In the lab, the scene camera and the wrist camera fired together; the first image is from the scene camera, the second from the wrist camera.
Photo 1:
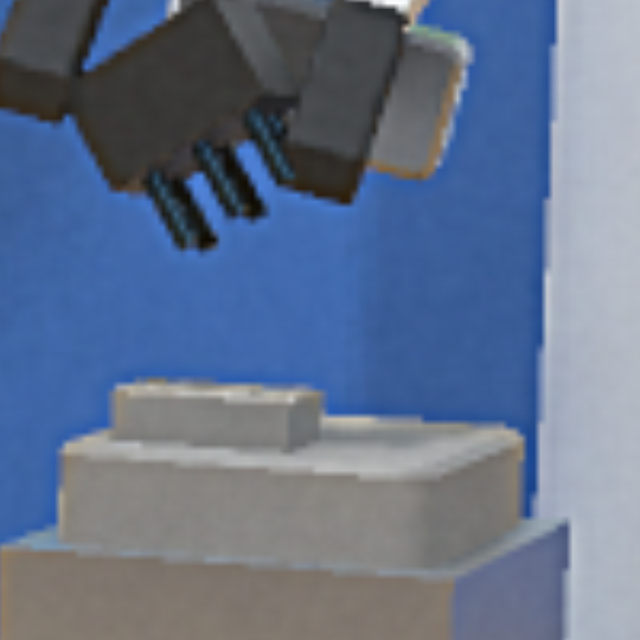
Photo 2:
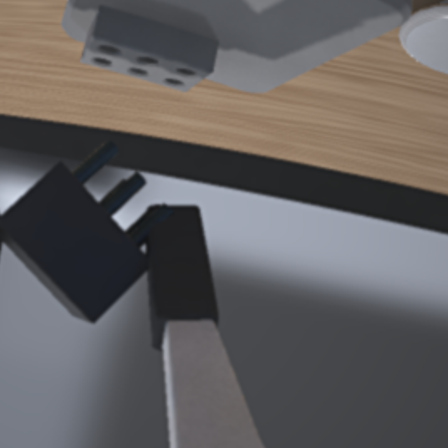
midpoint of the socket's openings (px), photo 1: (218, 388)
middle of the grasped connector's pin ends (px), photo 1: (248, 215)
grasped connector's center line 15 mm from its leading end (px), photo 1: (195, 118)
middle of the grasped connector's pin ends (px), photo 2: (134, 181)
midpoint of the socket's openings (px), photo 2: (143, 67)
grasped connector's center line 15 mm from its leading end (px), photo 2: (80, 232)
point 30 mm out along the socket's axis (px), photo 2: (110, 210)
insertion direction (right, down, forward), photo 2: [0.22, -0.97, 0.04]
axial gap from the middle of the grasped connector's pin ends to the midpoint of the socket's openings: 23.3 mm
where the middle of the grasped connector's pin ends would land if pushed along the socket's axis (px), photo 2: (158, 72)
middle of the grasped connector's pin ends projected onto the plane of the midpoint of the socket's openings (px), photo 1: (242, 390)
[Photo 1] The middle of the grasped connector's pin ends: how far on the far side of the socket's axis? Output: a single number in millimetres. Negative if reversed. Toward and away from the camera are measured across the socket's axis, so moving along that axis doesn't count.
-1.1
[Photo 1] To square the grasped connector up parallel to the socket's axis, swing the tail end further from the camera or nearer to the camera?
nearer
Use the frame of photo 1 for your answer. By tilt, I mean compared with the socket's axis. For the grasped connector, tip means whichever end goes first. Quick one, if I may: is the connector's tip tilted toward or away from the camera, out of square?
Toward
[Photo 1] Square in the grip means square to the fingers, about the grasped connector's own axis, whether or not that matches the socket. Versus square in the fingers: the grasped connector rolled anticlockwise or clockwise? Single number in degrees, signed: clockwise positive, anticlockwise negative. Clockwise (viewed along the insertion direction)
21
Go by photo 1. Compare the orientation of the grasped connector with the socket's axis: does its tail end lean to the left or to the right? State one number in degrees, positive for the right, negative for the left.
-30
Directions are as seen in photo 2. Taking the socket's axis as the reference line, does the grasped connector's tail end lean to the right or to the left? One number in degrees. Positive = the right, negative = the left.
-32
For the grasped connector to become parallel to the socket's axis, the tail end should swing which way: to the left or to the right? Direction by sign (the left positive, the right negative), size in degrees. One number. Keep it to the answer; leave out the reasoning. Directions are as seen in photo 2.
-32
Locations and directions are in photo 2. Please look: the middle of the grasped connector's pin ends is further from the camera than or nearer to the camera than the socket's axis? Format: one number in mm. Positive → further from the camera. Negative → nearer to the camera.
0.8
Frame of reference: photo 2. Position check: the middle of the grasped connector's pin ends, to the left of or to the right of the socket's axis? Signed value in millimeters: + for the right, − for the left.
3.3
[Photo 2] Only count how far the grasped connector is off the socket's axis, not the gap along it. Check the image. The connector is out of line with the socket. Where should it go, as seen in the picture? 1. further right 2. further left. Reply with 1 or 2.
2
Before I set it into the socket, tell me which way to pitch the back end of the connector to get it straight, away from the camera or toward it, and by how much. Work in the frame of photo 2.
Away from the camera by 15°
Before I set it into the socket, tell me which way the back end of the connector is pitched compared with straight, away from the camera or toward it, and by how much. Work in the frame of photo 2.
Toward the camera by 15°
